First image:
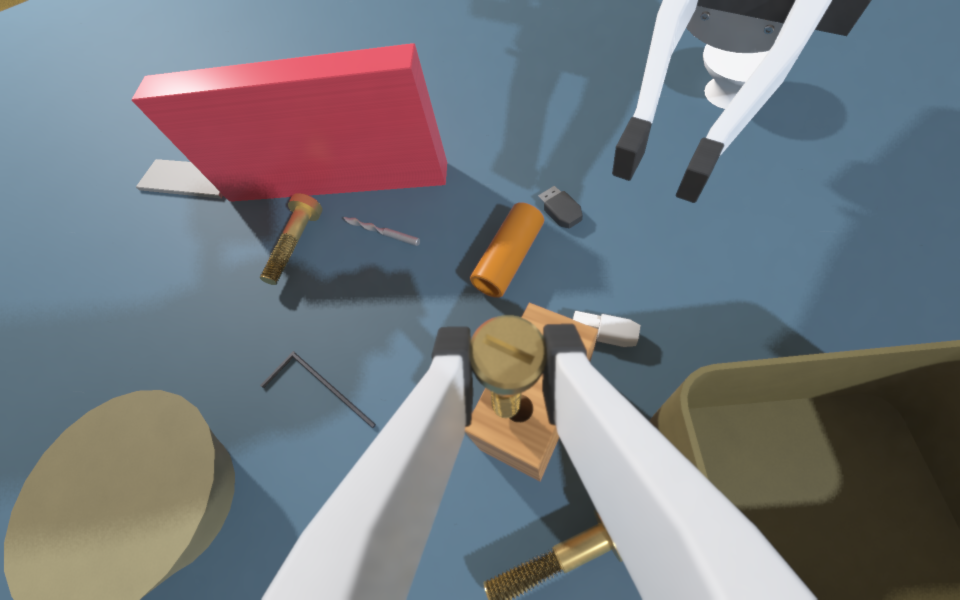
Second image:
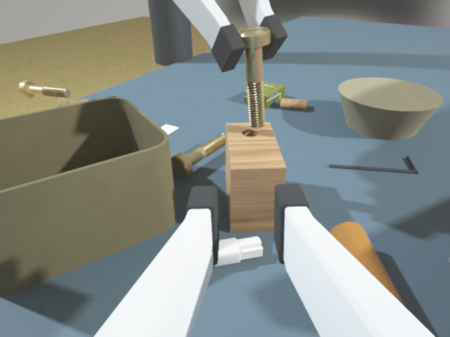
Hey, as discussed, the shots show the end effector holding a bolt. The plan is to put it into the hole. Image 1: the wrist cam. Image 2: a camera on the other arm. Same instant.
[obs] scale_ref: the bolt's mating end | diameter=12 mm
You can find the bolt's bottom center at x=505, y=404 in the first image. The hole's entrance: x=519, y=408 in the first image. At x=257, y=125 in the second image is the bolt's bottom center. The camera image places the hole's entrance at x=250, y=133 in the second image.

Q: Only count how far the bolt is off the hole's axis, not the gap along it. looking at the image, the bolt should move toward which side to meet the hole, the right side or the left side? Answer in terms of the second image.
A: the left side
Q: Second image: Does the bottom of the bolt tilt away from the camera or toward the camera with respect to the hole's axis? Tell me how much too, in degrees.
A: 2 degrees away
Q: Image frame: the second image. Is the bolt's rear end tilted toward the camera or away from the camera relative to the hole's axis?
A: Toward
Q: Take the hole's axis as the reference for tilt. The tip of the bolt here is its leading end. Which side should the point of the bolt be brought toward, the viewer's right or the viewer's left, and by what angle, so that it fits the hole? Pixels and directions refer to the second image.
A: The viewer's left, 5°
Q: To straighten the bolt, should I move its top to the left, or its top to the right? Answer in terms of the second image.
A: Top to the right
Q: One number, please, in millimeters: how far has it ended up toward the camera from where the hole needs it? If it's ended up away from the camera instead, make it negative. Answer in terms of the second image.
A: -2.8 mm
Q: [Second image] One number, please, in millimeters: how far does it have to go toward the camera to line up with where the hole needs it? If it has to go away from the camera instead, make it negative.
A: +2.8 mm
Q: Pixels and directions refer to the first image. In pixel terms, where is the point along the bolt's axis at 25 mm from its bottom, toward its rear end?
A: x=506, y=388
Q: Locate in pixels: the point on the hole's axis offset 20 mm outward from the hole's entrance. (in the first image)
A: x=516, y=395
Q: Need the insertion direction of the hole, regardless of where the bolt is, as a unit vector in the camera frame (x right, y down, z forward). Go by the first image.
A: [0.14, 0.46, 0.88]
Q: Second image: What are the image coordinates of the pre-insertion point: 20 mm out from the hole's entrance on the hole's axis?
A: x=251, y=107
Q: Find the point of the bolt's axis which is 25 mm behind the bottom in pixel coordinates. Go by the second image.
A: x=255, y=93
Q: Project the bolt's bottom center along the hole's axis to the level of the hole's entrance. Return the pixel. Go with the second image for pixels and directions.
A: x=256, y=131
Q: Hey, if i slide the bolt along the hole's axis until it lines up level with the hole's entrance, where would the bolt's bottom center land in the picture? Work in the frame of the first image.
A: x=506, y=407
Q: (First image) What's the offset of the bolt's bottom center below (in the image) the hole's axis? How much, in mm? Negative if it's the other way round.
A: -0.5
